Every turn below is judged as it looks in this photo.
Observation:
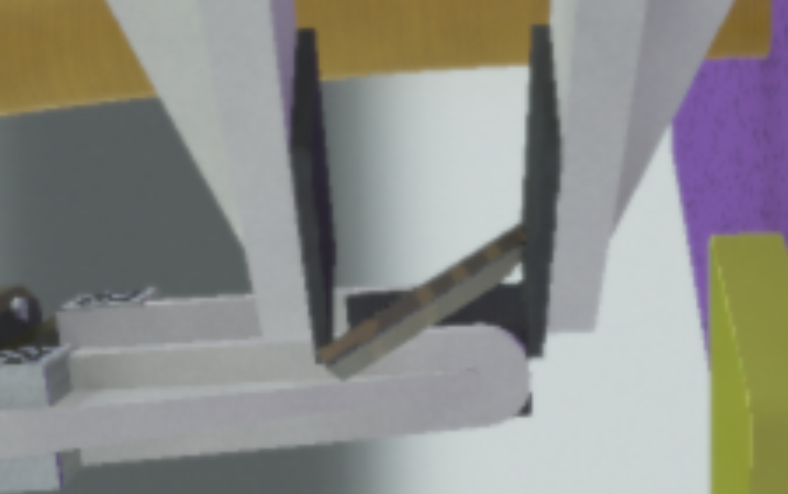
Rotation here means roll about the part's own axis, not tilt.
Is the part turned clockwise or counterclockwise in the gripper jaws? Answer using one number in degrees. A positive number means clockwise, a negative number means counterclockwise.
-31
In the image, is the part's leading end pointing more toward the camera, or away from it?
away
